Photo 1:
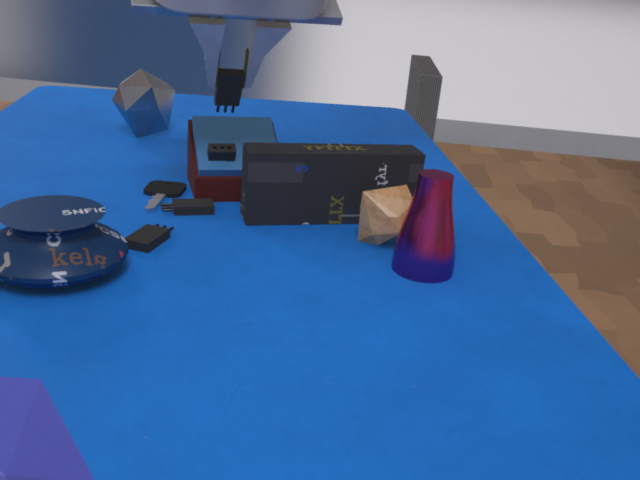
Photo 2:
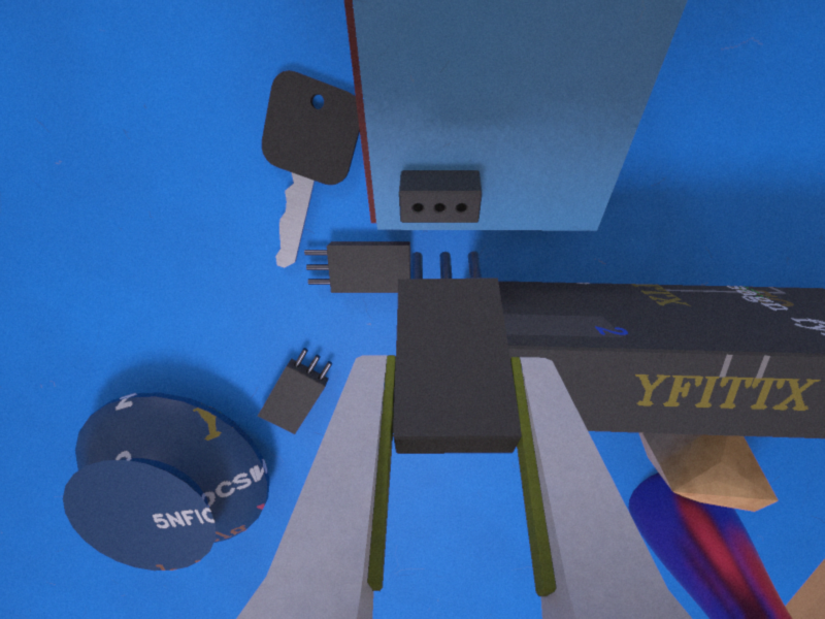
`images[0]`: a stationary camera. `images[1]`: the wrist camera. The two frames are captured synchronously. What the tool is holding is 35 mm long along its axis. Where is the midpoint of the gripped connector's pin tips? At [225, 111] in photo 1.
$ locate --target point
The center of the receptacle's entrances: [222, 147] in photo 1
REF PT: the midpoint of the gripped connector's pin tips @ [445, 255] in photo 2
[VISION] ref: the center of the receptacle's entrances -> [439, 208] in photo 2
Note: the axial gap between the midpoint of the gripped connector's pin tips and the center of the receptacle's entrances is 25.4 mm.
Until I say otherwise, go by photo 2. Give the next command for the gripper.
Tilt the gripped connector's tail end 4° to the near side, pivoting on its tip. Move the gripped connector 0.9 mm left and 8.1 mm to the far side. Then slide it straight in.
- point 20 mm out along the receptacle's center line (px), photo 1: [224, 125]
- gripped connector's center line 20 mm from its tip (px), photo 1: [228, 89]
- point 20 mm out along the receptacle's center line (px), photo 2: [440, 267]
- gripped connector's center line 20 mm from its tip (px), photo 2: [450, 349]
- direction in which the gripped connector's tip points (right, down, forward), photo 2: [0.00, -0.81, 0.59]
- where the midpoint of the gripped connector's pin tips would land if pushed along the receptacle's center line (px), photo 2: [443, 177]
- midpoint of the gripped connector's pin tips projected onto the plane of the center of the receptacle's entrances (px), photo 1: [221, 139]
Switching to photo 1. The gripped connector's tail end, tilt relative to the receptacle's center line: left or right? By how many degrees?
right, 2°
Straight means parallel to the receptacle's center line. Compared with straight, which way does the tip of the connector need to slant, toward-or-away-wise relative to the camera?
Toward the camera
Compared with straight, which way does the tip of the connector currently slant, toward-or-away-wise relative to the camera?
Away from the camera
